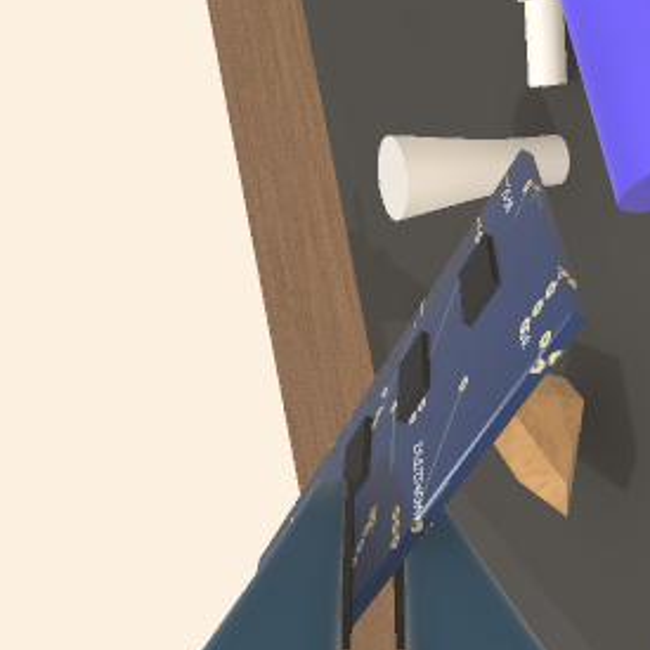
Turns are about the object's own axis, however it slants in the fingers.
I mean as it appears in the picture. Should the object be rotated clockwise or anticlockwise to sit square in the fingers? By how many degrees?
Anticlockwise, 28 deg
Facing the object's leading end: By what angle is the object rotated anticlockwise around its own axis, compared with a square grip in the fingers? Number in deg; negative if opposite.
28
